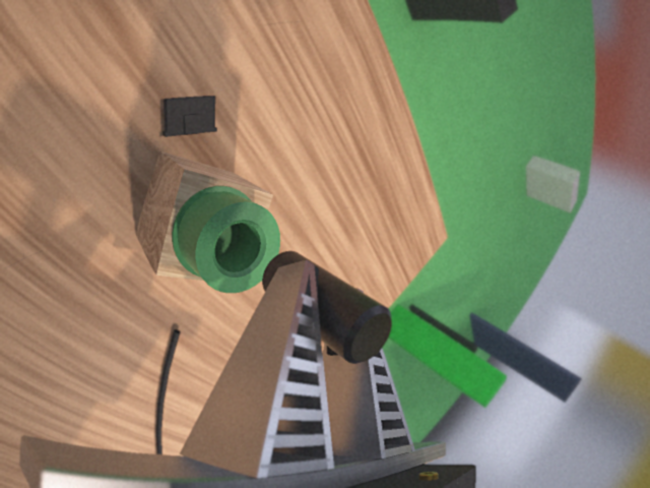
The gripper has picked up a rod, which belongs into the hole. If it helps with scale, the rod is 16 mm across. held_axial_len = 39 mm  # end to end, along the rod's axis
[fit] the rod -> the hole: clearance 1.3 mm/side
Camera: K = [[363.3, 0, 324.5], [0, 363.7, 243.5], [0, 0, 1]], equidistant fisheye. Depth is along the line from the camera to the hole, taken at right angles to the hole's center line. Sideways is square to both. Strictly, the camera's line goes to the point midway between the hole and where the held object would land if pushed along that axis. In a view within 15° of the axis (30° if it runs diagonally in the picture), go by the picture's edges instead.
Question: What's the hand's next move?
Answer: Shift the rod 1.1 mm toward the bottom of the picture and 1.6 mm nearer to the camera. Then guide it straight in.
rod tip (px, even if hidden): [282, 273]
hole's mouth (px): [240, 249]
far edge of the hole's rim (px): [257, 261]
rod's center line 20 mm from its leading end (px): [322, 302]
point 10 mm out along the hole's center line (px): [254, 258]
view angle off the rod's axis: 41°
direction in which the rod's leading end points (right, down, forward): [-0.62, -0.33, 0.71]
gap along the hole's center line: 24.2 mm
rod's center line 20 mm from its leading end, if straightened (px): [324, 300]
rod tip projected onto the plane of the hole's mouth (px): [245, 248]
